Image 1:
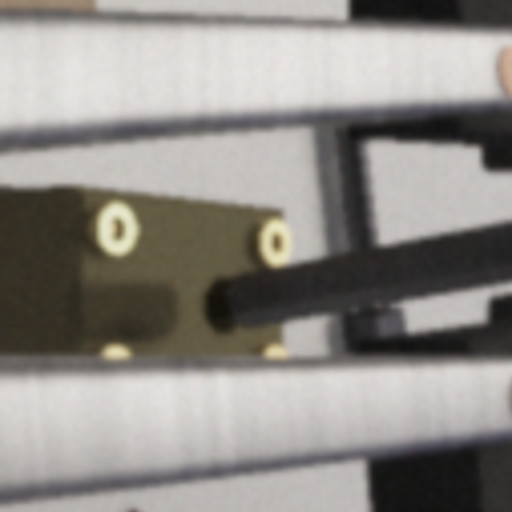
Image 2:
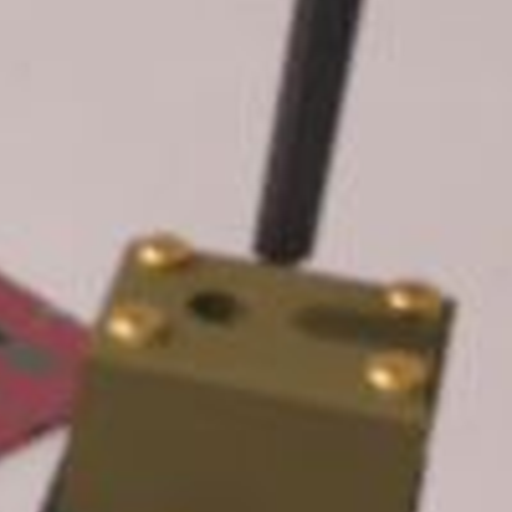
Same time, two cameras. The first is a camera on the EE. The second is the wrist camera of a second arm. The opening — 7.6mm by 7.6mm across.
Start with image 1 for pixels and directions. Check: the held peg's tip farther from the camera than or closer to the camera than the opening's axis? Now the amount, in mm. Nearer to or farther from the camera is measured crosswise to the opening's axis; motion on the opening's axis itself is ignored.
6 mm closer

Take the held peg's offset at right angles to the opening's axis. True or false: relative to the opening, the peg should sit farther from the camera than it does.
True

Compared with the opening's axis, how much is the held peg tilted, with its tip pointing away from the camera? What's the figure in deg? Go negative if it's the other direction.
-2

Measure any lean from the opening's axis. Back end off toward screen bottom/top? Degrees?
Toward screen top, 7°

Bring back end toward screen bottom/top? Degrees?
Toward screen bottom, 7°
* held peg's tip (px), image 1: (247,301)
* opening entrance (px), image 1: (224,306)
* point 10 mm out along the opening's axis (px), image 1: (276,305)
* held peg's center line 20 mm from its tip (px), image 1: (365,279)
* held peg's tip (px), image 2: (282,247)
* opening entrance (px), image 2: (220,306)
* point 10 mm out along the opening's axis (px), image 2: (235,237)
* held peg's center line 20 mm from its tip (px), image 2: (308,108)
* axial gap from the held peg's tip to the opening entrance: 10 mm
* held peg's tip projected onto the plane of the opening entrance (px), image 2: (266,317)
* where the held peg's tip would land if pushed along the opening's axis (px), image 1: (195,301)
